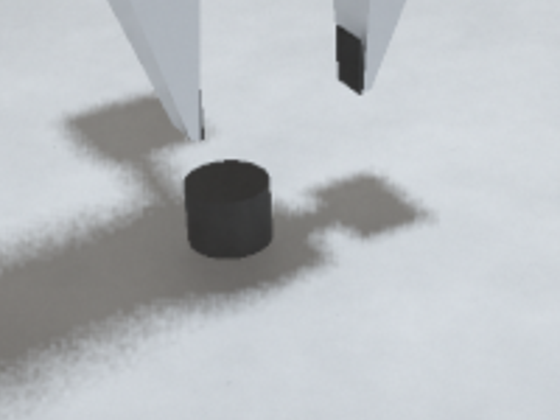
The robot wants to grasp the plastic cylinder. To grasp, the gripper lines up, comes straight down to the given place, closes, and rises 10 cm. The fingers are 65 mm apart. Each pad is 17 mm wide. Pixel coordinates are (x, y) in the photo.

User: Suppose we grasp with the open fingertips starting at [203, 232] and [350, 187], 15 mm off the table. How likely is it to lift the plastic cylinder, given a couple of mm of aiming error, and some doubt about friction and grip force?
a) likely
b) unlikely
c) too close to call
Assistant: c
